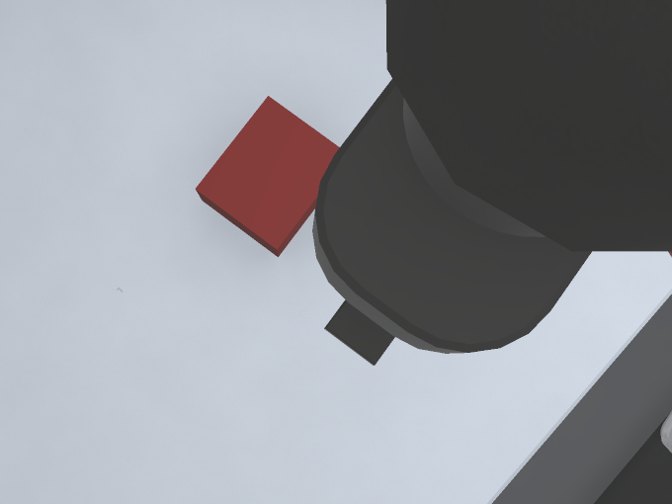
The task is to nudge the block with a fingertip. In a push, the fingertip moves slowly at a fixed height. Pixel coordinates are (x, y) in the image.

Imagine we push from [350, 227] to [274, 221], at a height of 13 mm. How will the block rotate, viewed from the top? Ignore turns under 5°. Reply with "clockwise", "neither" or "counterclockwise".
clockwise
